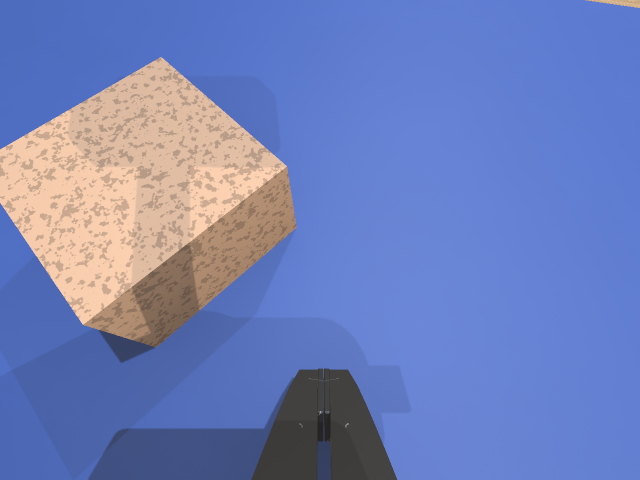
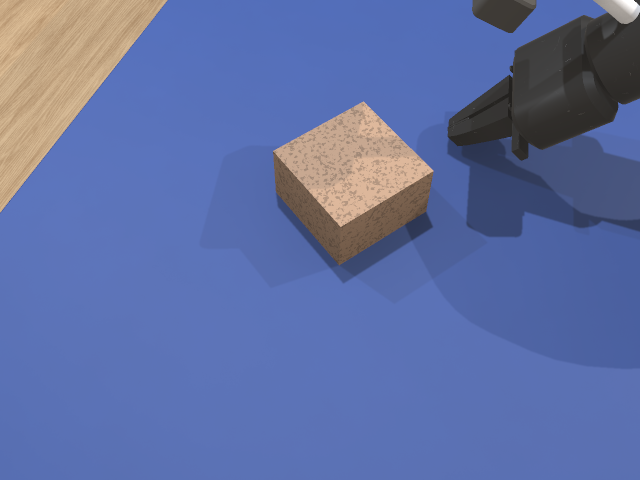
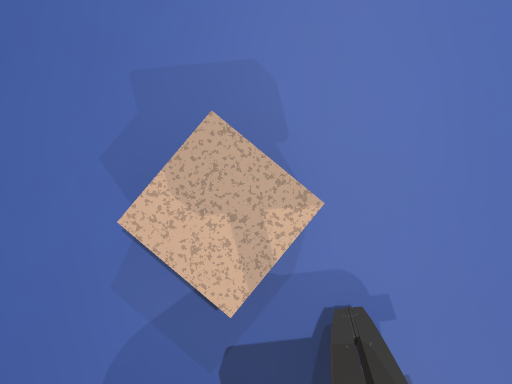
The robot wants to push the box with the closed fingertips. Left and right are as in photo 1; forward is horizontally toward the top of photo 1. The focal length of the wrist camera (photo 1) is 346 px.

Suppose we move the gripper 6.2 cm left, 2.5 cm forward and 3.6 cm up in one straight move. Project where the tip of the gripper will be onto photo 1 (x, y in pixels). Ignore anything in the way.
(98, 277)

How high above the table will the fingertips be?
4.5 cm

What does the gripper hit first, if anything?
The box
